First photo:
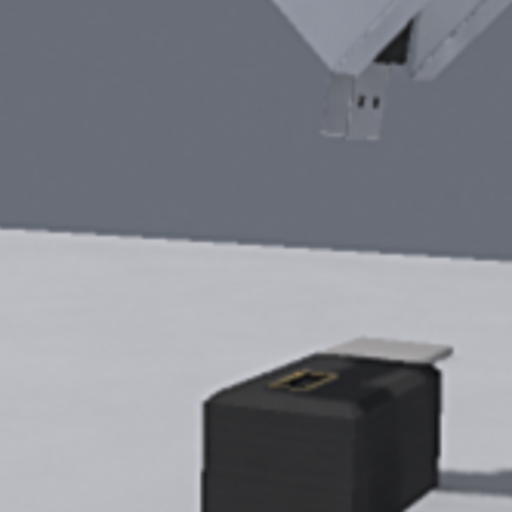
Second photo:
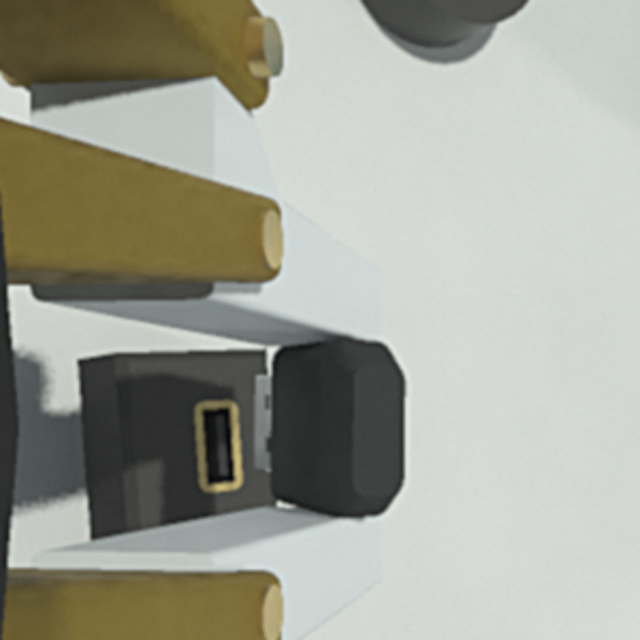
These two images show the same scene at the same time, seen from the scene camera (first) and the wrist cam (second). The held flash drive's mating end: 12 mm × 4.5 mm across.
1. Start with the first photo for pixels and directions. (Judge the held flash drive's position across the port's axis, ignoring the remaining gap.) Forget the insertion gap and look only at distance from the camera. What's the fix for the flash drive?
Move it away from the camera.

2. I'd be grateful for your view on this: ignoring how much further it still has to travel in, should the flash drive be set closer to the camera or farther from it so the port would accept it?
farther

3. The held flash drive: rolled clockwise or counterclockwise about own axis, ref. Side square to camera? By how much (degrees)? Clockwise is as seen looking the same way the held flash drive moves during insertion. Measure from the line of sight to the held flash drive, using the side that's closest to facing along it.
Clockwise, 25 deg

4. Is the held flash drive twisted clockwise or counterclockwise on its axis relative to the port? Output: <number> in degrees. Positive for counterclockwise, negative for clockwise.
-4

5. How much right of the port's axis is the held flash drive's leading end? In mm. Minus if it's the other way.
6.1

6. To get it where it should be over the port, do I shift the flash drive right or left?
left

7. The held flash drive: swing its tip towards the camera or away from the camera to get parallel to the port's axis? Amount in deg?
Towards, 2 deg

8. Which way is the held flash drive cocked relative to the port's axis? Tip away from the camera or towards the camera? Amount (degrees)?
Away, 2 deg
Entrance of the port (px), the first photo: [304, 380]
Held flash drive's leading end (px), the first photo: [350, 136]
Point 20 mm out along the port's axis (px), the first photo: [307, 256]
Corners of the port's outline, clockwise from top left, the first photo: [274, 385], [305, 372], [332, 375], [302, 388]
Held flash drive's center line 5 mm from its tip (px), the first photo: [355, 104]
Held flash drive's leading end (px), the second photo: [271, 422]
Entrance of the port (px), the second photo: [218, 446]
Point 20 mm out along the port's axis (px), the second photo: [270, 447]
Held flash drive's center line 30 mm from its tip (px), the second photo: [356, 428]
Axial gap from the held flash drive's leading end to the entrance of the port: 39.6 mm
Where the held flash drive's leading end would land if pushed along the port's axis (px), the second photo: [165, 423]
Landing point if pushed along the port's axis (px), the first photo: [342, 390]

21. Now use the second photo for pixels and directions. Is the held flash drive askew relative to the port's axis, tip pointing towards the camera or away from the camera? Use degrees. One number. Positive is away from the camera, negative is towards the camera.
7

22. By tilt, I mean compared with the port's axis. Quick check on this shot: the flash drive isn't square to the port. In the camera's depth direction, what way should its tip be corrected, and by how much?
Toward the camera, 7°
